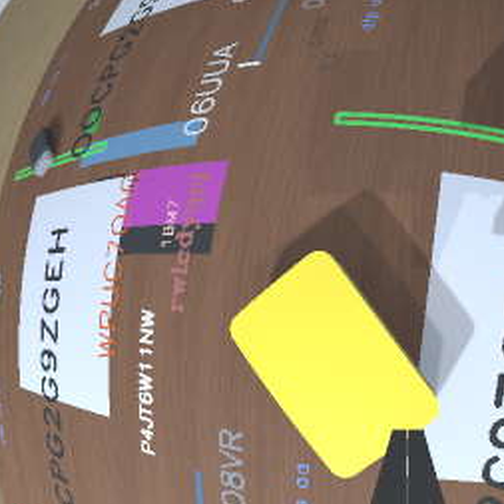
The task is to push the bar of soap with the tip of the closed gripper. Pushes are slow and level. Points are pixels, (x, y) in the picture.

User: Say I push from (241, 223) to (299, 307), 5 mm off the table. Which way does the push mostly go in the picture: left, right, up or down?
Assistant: down

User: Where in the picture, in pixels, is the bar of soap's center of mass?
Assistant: (335, 364)

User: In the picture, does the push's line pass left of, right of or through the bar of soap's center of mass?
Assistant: Through it

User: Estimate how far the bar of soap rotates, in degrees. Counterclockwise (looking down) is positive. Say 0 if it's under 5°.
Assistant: 0
